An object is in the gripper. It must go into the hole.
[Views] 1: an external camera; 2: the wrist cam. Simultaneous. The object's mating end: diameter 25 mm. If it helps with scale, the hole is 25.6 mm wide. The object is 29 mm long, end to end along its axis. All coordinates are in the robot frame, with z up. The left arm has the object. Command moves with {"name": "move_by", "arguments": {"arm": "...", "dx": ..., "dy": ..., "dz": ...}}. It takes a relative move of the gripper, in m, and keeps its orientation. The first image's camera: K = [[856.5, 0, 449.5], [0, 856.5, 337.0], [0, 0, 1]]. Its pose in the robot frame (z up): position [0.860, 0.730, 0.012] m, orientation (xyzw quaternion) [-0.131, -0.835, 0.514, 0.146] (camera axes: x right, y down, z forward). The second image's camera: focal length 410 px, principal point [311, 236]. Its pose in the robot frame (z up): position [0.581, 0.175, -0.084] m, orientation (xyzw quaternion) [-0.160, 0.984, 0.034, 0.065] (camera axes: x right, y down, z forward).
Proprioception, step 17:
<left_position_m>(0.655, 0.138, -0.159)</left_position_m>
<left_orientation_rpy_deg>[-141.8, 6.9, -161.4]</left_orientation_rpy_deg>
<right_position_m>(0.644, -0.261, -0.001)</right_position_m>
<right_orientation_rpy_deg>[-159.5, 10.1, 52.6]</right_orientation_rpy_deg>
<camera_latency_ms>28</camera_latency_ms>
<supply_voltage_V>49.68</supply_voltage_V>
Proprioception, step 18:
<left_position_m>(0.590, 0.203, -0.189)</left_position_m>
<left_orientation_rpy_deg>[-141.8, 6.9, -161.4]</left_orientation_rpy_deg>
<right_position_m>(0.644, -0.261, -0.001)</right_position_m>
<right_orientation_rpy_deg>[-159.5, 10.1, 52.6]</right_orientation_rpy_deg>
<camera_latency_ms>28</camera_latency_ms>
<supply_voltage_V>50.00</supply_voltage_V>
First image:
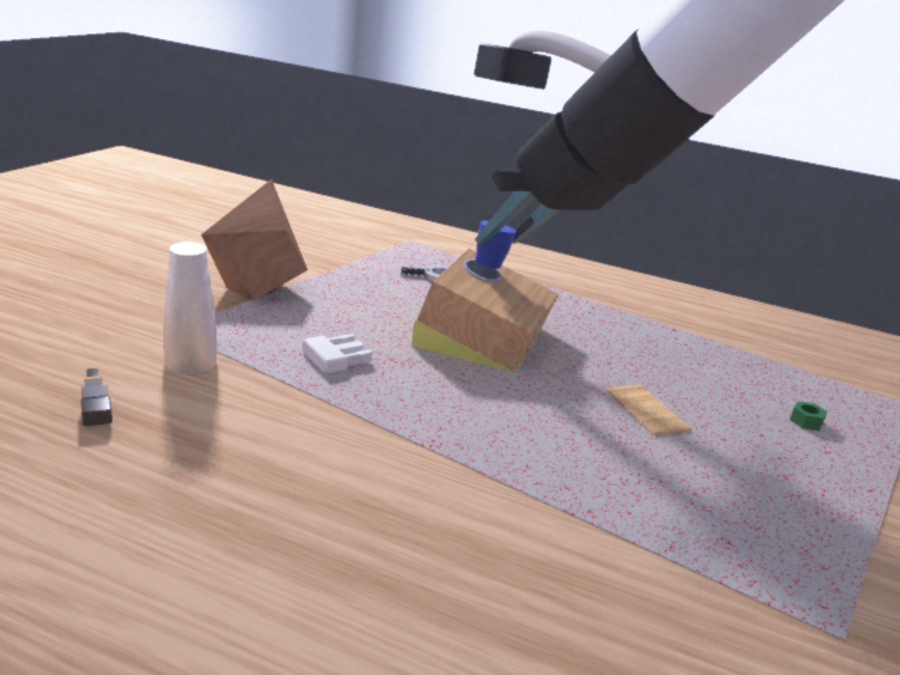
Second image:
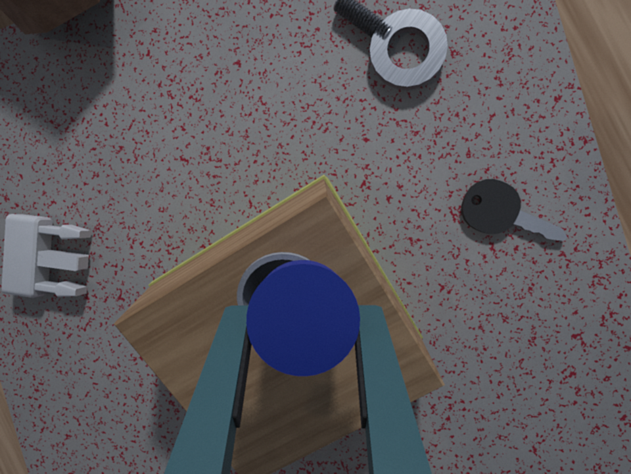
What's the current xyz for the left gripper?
(0.590, 0.203, -0.189)
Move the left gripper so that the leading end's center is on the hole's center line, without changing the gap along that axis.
{"name": "move_by", "arguments": {"arm": "left", "dx": 0.005, "dy": 0.004, "dz": 0.000}}
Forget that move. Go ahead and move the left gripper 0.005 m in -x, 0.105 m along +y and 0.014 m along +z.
{"name": "move_by", "arguments": {"arm": "left", "dx": -0.005, "dy": 0.105, "dz": 0.014}}
